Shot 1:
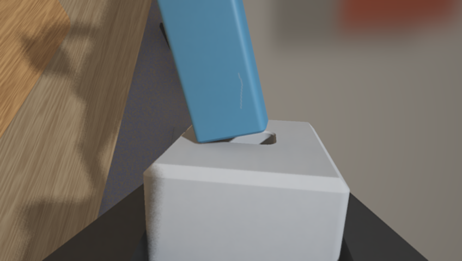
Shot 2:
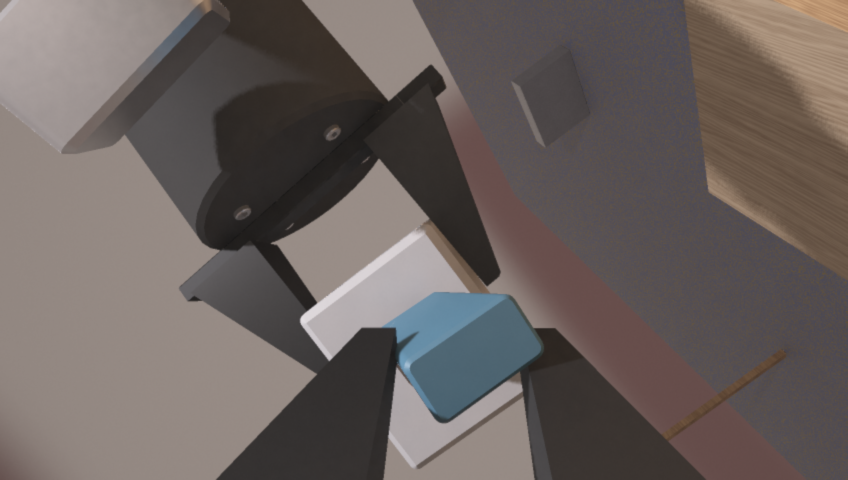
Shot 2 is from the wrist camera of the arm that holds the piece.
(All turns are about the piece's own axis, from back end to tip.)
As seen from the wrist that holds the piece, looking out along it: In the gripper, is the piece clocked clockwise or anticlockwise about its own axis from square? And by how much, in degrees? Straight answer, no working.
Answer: 33° anticlockwise
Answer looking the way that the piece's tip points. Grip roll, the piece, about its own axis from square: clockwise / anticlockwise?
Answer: anticlockwise
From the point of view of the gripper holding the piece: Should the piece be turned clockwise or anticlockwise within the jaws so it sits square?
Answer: clockwise
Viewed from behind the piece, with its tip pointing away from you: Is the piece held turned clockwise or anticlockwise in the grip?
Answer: anticlockwise
